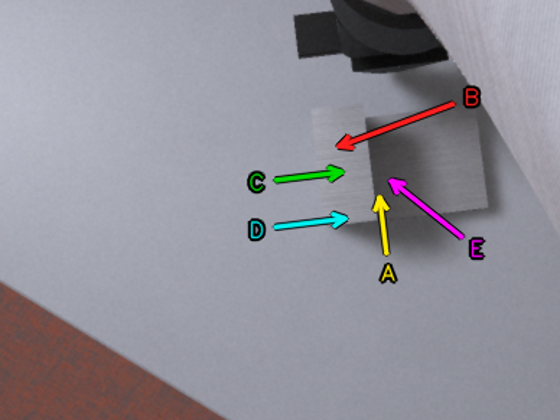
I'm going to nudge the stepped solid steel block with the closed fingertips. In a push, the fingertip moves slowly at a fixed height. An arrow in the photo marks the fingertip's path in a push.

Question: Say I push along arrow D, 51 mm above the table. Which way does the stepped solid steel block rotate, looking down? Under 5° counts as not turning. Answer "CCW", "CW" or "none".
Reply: CCW
